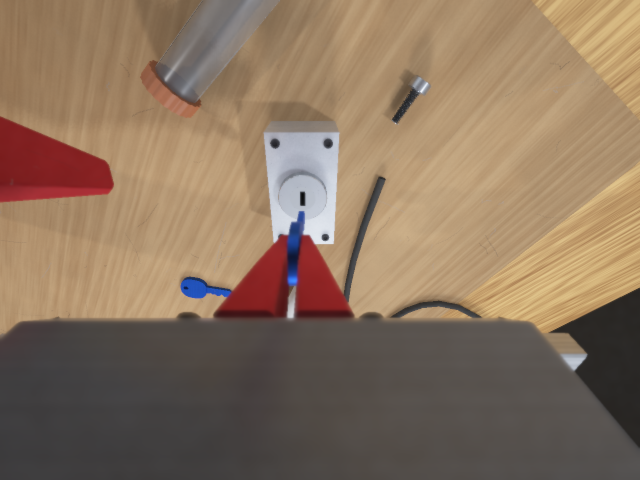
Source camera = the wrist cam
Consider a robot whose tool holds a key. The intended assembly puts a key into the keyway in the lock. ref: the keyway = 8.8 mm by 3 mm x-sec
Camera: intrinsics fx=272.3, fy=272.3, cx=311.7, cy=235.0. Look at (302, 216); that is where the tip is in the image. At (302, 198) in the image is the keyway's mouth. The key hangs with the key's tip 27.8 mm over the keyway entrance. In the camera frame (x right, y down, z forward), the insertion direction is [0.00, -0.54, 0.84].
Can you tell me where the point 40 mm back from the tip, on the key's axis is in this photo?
(293, 264)
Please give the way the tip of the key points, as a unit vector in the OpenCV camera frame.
[0.04, -0.47, 0.88]
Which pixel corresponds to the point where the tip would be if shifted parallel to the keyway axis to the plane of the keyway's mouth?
(303, 192)
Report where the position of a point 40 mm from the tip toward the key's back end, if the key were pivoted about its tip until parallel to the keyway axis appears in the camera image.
(298, 272)
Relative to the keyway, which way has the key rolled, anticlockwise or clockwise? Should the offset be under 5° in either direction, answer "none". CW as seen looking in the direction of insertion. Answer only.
none
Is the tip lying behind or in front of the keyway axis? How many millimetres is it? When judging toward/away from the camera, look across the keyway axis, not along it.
In front, 4 mm
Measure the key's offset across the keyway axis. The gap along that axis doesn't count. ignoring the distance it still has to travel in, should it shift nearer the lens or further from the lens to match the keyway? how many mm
further from the lens, 4 mm
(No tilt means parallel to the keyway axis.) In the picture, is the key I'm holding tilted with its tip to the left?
No
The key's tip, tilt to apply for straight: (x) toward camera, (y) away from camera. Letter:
x
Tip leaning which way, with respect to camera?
Away from the camera.
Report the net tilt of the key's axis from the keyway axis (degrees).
5°
